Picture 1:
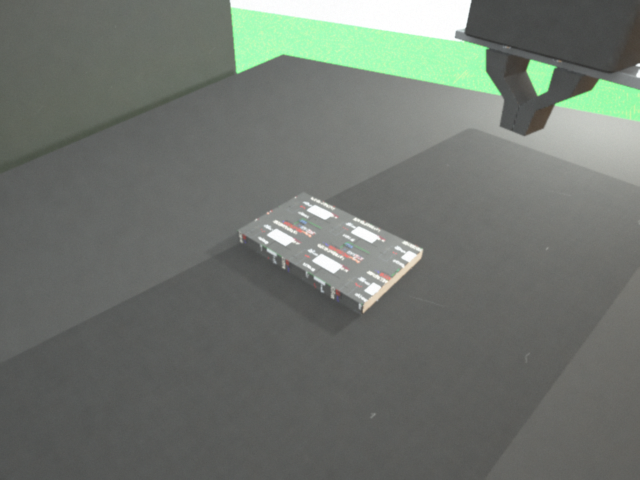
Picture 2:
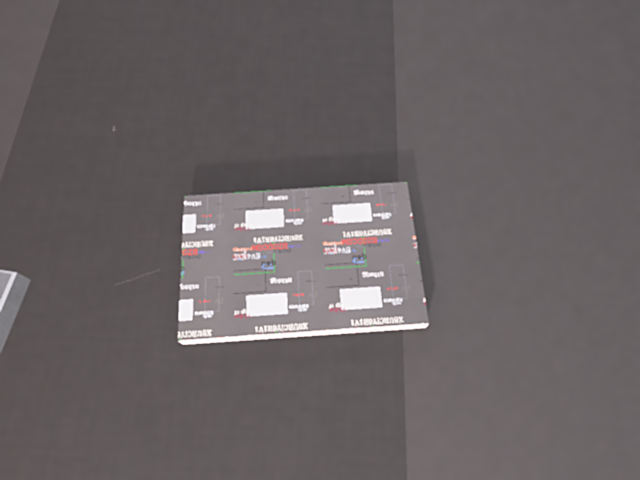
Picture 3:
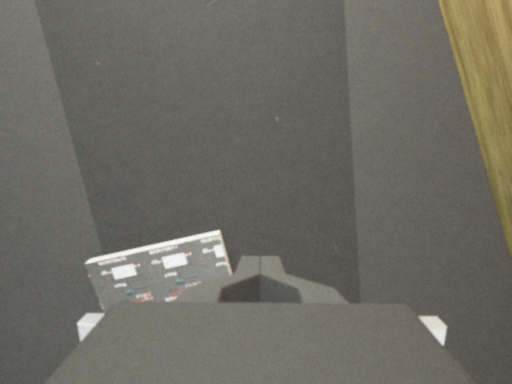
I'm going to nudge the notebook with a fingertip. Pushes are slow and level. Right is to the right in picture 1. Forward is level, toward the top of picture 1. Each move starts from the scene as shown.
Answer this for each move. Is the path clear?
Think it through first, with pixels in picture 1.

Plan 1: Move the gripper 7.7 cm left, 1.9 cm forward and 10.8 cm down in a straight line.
Path of the gripper's tip: (521, 127) to (386, 235)
Height above the table: 13.3 cm to 2.6 cm
Nothing is in the way.
Answer: Yes

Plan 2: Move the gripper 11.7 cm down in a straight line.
Path of the gripper's tip: (521, 127) to (479, 259)
Height above the table: 13.3 cm to 1.7 cm
Nothing is in the way.
Answer: Yes
